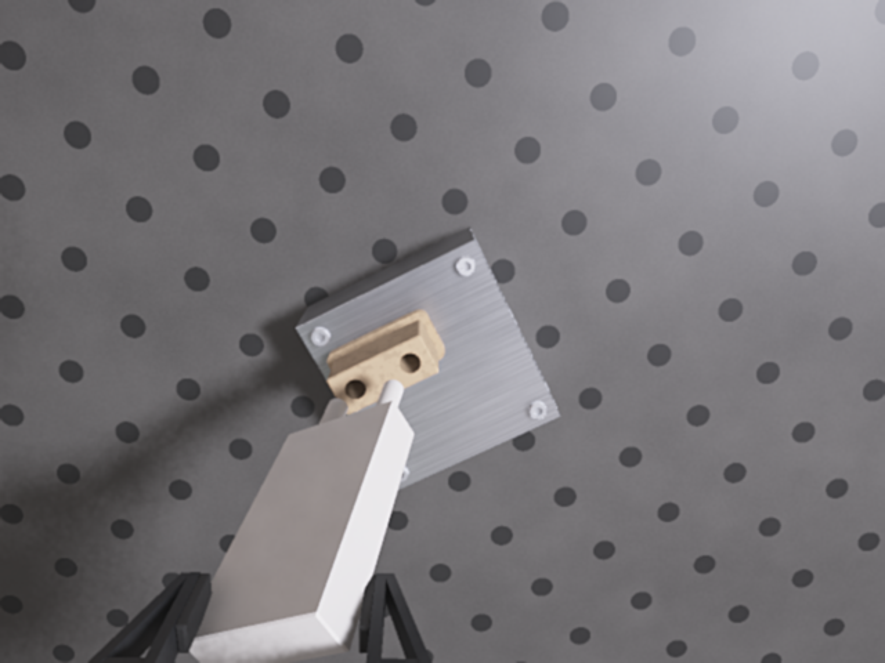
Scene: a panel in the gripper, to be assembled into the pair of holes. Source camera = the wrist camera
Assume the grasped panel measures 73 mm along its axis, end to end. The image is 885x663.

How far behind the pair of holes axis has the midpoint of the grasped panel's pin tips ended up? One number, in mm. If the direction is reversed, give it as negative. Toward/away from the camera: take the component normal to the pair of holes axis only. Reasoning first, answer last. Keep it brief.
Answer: Tip at [366, 396], pair of holes at [382, 376]
Gap along the axis ≈ 9.4 mm
Pushed straight in, it lands at [368, 382]
Its miss has a component of 8.8 px away from the viewer
Scale that way ≈ 3.43 px/mm
Offset = 8.8 / 3.43 = 2.6 mm
So: 2.6
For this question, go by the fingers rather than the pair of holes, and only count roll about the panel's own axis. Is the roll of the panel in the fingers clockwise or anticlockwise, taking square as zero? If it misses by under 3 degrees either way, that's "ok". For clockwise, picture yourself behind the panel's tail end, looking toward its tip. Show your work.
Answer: Across its tip, its midline runs from [361, 388] to [370, 403]
Square in the fingers, that would run from [365, 388] to [366, 403]
So it's rolled about 29° anticlockwise
So: Anticlockwise
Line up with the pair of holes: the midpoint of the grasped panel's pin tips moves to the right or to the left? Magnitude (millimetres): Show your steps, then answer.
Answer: Tip at [366, 396], pair of holes at [382, 376]
Gap along the axis ≈ 9.4 mm
Pushed straight in, it lands at [368, 382]
Its miss has a component of 12.5 px to the left
Scale that way ≈ 3.69 px/mm
Offset = 12.5 / 3.69 = 3.4 mm
So: 3.4 mm right
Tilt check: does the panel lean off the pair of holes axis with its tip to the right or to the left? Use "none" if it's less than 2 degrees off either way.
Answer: Right
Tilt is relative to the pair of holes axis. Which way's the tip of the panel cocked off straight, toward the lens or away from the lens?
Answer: Toward
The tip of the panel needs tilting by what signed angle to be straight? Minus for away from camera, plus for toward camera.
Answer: -16°
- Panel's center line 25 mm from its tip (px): [339, 460]
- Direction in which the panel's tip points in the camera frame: [0.16, -0.52, 0.84]
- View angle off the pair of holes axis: 21 degrees
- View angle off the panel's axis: 40 degrees
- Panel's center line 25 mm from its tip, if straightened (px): [357, 438]
